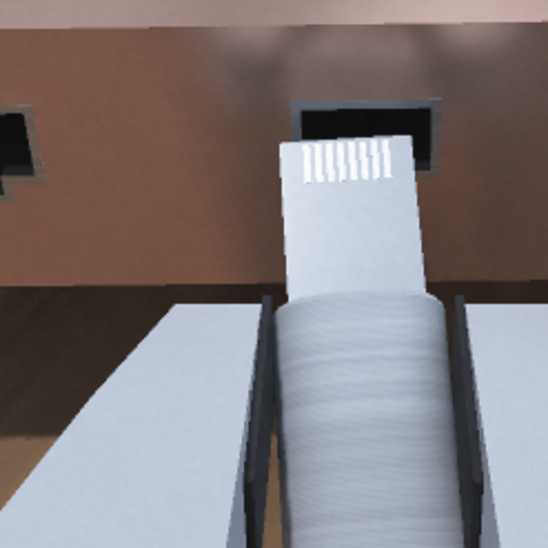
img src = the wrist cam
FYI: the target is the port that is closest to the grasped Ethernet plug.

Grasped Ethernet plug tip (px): (344, 151)
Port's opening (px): (366, 140)
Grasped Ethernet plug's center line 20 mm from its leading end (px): (361, 369)
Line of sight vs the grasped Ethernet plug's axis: 68°
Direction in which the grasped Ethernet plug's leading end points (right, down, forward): [-0.07, -0.93, 0.37]
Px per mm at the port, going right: 10.6
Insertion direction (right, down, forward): [0.00, -0.58, 0.82]
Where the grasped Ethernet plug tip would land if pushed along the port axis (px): (345, 118)
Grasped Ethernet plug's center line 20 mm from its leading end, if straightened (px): (341, 296)
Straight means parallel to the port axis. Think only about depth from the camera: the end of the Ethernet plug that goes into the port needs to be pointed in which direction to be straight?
Away from the camera
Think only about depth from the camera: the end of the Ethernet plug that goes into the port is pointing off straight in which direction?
Toward the camera
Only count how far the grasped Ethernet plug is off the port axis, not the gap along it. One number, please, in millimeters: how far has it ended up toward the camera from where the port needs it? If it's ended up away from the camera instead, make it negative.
+2.5 mm
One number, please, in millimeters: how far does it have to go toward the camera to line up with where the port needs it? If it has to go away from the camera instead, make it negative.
-2.5 mm
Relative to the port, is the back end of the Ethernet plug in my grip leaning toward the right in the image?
Yes
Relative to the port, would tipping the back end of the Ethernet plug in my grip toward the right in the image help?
No
